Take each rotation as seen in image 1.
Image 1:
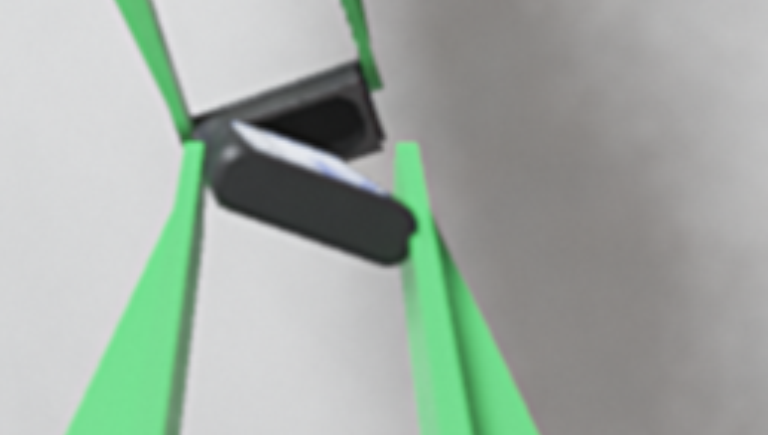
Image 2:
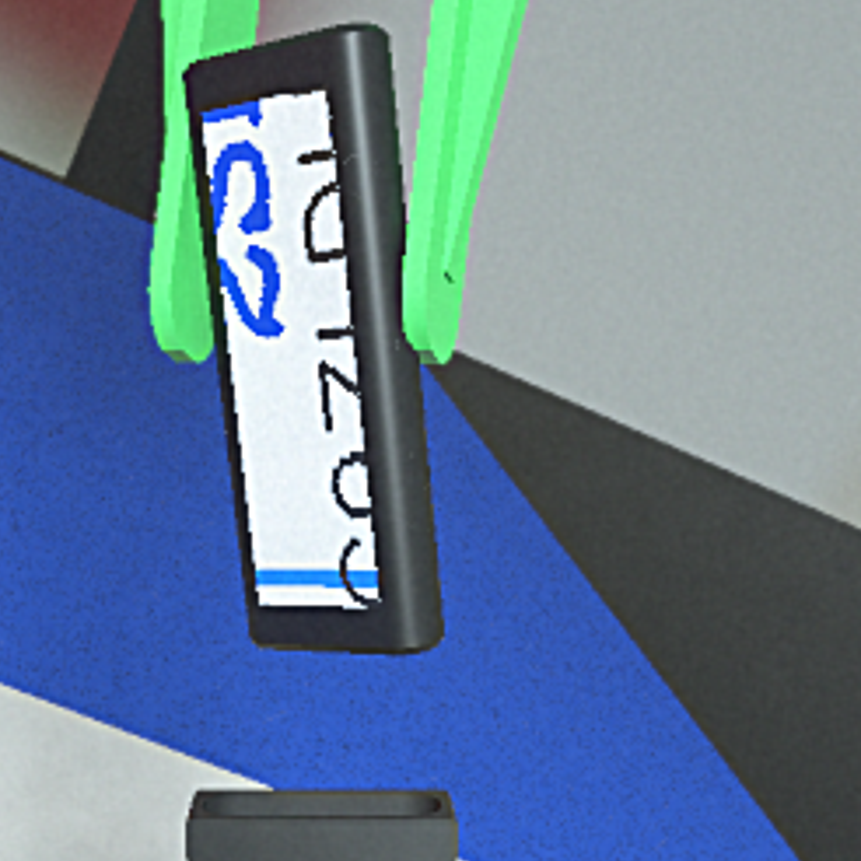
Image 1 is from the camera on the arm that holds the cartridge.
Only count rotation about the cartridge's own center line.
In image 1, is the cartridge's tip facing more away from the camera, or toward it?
away
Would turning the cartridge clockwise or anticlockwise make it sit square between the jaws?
anticlockwise
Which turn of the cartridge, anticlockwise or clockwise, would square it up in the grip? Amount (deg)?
anticlockwise, 20°
